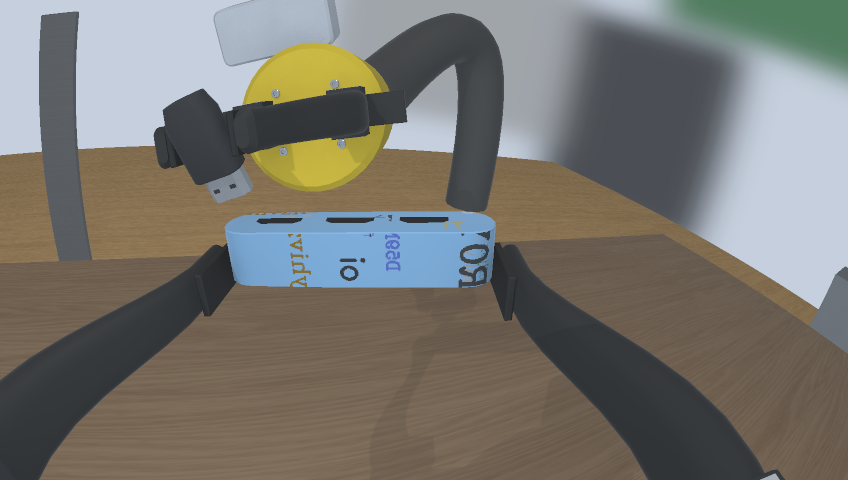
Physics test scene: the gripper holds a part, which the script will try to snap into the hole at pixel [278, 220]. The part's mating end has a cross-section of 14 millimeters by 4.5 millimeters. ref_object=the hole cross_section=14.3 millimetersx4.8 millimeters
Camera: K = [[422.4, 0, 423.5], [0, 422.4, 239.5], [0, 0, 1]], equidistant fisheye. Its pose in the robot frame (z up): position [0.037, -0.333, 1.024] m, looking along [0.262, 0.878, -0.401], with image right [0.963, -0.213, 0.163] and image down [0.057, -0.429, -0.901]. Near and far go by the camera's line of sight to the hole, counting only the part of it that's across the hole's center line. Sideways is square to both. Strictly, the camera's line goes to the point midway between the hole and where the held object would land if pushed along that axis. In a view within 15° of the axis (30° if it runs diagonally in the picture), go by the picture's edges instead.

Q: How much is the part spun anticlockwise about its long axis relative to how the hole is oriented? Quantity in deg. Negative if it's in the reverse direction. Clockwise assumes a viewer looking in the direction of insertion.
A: -2

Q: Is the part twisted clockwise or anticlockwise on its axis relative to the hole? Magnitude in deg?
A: Clockwise, 2 degrees

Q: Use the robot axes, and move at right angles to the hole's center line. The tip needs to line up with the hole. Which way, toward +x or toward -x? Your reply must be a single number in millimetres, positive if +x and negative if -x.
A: 14.4

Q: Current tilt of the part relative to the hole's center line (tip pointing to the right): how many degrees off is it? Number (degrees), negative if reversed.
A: 20

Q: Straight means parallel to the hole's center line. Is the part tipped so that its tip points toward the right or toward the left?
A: Its tip points toward the right.

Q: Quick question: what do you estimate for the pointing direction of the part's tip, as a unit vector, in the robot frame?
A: [0.45, 0.15, -0.88]

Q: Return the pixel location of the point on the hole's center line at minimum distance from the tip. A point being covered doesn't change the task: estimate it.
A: [276, 198]

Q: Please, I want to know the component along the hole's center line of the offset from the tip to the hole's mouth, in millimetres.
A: 6.9 mm

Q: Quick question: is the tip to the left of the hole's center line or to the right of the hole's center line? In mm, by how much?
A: Left, 13.0 mm

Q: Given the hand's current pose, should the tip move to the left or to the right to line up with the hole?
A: Right

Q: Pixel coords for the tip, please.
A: [233, 196]

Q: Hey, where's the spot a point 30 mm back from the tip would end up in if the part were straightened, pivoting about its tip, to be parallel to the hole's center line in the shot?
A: [223, 99]

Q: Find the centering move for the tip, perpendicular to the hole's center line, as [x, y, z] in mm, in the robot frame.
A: [14.4, -6.8, 2.5]

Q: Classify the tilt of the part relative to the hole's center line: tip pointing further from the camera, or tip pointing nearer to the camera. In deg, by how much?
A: Further, 8 degrees

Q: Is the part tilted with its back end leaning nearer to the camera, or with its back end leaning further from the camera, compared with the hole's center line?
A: Nearer

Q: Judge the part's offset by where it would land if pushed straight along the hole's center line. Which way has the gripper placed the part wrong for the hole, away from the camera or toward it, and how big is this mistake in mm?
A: Away from the camera, 9.6 mm.

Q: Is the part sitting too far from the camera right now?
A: Yes

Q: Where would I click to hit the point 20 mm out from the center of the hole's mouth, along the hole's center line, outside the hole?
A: [271, 155]
